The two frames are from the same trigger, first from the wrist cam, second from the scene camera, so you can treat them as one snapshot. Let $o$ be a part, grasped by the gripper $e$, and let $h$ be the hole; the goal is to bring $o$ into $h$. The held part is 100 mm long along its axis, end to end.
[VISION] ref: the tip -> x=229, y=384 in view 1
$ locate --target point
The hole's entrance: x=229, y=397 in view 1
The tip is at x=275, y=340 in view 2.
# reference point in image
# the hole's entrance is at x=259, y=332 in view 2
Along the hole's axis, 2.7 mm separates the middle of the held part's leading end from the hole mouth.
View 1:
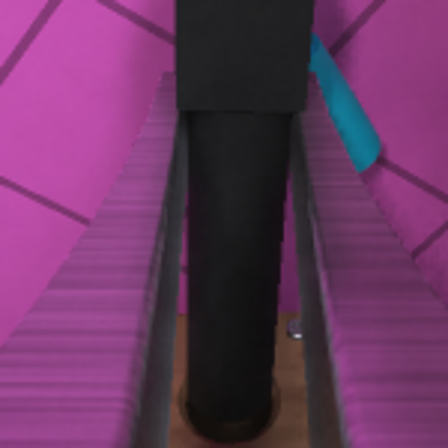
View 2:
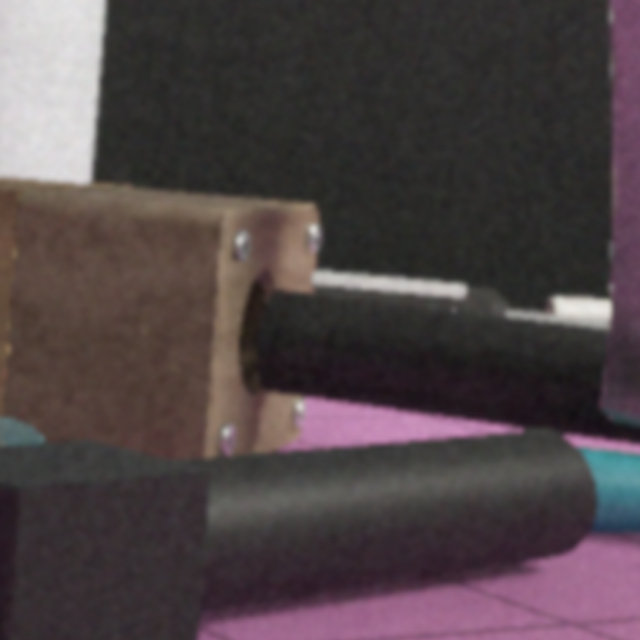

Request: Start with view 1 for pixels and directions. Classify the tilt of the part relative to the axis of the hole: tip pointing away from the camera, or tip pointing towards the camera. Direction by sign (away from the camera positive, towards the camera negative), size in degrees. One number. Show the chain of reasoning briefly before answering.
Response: If it were straight, the part would be seen about 37° from end-on
It's seen about 37° from end-on
Its rear end leans 37 - 37 = 0°
Answer: 0

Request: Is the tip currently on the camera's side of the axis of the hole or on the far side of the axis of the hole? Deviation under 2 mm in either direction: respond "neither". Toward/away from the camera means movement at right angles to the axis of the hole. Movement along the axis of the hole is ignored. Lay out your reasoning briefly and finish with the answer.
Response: View 1: tip at x=229, y=384, hole at x=229, y=397
View 2: tip at x=275, y=340, hole at x=259, y=332
Let g be the gap along the axis, d the offset away from view 1's camera, and s the offset to the right in view 1
s ≈ 0.0 mm
In view 1 it looks 2.4 mm out along the axis: 0.59 g + 0.81 d = 2.4
In view 2 it looks 2.6 mm out along the axis: 0.95 g + 0.03 d - 0.31 s = 2.6
Solving: g = 2.7 mm, d = 1.0 mm
Answer: neither

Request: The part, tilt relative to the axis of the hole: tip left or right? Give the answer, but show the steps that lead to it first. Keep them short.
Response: Tip at x=229, y=384
50 mm back along its center line: x=236, y=187
If it were straight, that would be at x=228, y=189
The difference has a component of 8.2 px right
At about 5.97 px/mm, that's 8.2 / 5.97 = 1.4 mm
Its rear end leans asin(1.4 / 50) = 2° that way, so its tip points left
Answer: Left
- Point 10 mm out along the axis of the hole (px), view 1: x=229, y=363
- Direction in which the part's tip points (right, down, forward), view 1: [-0.03, 0.87, 0.49]
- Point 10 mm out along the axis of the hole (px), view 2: x=319, y=339
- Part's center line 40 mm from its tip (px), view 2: x=524, y=373
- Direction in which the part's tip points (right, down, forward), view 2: [-0.89, -0.09, 0.46]
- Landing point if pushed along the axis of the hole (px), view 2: x=259, y=338
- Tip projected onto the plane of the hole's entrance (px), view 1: x=229, y=393
